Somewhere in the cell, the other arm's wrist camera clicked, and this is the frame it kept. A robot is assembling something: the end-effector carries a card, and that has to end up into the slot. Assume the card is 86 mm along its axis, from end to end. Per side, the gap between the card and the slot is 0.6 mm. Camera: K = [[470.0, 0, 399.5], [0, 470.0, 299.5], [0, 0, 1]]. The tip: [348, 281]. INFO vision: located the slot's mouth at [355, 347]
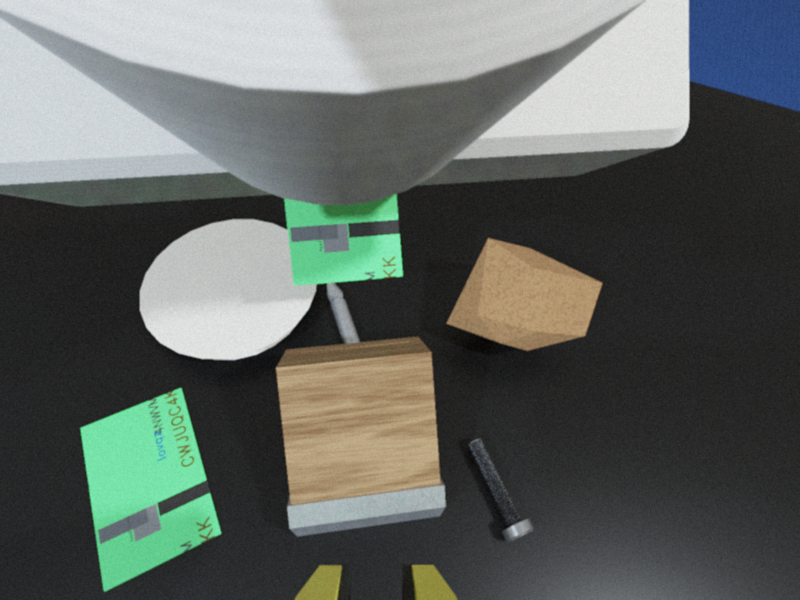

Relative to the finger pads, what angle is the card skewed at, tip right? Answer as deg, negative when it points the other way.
0
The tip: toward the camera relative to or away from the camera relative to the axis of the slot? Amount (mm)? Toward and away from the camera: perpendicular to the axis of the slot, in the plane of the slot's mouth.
Can't tell exactly from this view: probably between 9.0 mm toward and 2.0 mm away. I'd look again from closer, or from another side.
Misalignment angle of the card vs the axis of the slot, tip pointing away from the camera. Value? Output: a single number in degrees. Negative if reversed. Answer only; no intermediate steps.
0
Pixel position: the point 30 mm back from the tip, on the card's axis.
[343, 220]
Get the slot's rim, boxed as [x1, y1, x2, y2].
[300, 341, 409, 353]
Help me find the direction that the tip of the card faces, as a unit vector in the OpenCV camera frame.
[0.08, 0.99, 0.12]
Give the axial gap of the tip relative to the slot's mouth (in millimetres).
33.6 mm
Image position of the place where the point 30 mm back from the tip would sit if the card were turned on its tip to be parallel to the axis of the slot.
[343, 220]
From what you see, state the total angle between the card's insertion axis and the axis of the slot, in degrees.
0 degrees
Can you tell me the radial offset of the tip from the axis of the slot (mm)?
0.4 mm
